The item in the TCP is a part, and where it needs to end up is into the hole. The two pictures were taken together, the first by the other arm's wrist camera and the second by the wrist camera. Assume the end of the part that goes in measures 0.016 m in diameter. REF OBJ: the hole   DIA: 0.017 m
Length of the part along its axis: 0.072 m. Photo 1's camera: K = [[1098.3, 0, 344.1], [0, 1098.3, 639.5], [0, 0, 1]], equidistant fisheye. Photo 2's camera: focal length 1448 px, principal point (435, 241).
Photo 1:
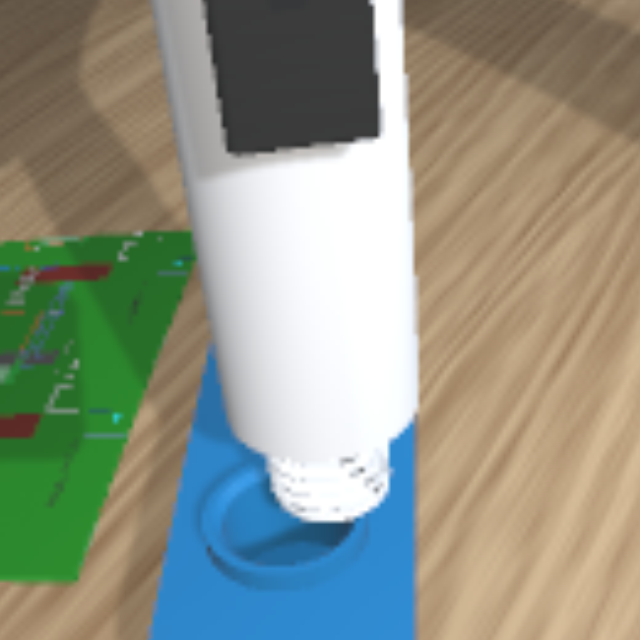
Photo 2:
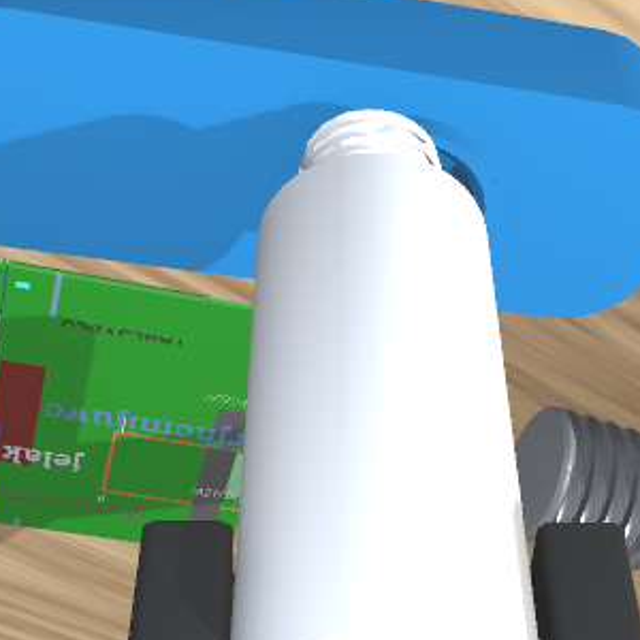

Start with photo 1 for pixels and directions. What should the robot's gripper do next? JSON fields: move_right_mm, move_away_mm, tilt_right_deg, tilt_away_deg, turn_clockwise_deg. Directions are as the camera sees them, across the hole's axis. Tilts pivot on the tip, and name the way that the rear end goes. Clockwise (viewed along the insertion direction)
{"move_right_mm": -6.7, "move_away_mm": -3.9, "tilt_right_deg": 0, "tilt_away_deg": 0, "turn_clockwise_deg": 0}
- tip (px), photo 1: (331, 484)
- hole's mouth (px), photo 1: (284, 512)
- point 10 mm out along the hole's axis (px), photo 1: (275, 455)
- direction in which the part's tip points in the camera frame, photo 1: [0.07, 0.63, 0.78]
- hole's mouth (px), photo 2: (401, 210)
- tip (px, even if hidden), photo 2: (370, 163)
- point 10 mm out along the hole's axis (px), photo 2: (405, 265)
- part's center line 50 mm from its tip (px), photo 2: (380, 503)
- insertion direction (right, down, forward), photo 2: [-0.06, -0.63, 0.78]
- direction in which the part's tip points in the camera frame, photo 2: [-0.05, -0.63, 0.78]
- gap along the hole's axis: 0.2 mm
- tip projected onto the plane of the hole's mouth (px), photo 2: (370, 163)
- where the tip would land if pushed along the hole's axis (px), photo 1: (332, 485)
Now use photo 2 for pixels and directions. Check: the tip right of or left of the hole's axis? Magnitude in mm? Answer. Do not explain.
left, 3.3 mm
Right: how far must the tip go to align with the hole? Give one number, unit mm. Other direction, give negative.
3.3
